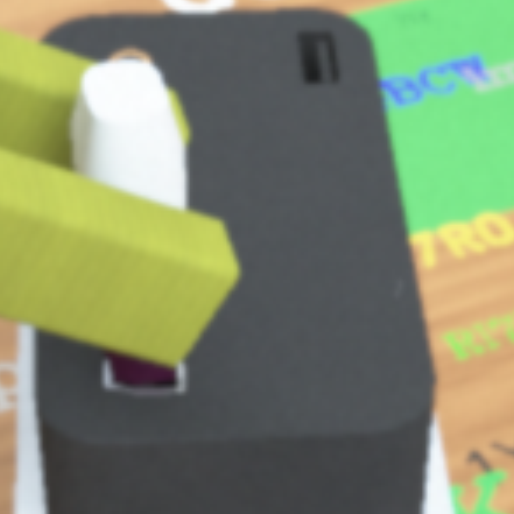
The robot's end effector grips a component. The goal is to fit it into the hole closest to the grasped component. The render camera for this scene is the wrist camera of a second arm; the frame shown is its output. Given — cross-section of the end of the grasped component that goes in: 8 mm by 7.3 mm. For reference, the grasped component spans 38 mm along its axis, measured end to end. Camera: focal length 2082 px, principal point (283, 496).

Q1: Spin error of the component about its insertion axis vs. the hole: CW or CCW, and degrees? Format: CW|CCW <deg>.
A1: CCW 10

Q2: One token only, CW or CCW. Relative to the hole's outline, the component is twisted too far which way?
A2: CCW

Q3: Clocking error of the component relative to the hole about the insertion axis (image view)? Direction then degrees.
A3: CCW 10 deg

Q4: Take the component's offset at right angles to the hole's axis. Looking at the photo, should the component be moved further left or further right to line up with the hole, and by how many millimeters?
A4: Further right, 0.6 mm

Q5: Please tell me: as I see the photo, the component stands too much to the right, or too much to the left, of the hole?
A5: Too much to the left
